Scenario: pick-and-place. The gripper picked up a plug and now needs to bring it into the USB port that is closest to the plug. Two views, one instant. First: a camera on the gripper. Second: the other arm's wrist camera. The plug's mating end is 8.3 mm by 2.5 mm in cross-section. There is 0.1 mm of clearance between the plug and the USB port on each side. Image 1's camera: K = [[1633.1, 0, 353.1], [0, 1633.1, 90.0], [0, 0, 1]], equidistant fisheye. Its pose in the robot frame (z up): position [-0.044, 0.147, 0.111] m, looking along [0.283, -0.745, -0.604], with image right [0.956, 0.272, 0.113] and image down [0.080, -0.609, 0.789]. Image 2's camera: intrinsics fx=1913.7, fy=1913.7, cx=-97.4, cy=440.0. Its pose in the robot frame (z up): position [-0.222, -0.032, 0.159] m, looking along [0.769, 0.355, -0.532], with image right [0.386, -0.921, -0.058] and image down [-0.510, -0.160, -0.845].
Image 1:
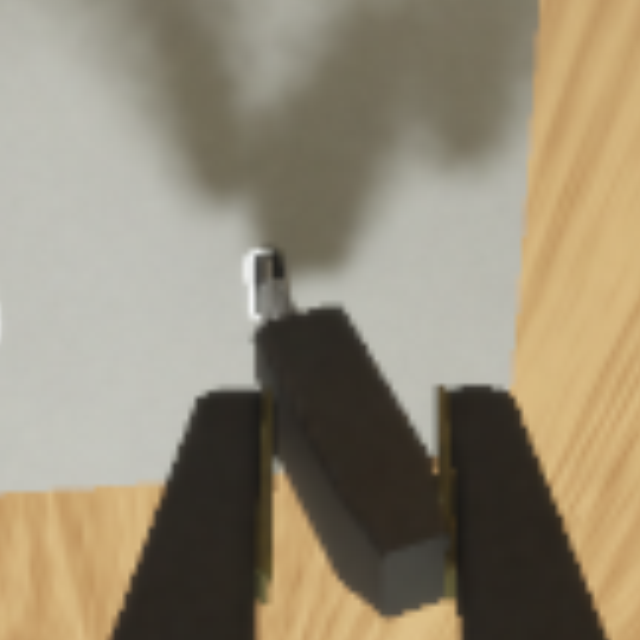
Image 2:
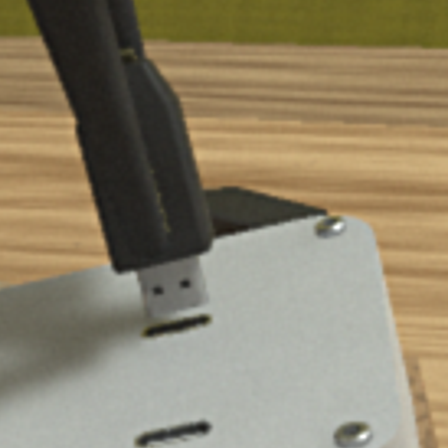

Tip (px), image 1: x=271, y=311
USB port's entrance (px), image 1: x=268, y=285
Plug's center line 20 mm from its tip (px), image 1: x=356, y=469
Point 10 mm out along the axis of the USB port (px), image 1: x=277, y=366
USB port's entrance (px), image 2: x=176, y=326
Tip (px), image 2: x=178, y=309
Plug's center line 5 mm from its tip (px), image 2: x=169, y=272
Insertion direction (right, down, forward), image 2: [0.32, 0.82, 0.47]
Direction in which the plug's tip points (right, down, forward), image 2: [0.28, 0.93, 0.23]
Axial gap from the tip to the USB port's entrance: 2.4 mm
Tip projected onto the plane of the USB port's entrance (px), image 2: x=183, y=325
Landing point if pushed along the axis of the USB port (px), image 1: x=269, y=292
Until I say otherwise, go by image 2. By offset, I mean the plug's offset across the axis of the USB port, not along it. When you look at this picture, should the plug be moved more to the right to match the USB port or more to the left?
left
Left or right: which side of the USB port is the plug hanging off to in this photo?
right
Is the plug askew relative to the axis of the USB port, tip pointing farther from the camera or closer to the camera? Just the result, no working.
Closer
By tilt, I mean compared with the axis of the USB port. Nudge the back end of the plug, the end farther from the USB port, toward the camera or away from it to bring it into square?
Toward the camera
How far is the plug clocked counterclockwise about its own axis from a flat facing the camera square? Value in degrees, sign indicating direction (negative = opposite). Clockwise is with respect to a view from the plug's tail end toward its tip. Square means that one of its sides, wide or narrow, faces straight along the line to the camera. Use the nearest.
-8
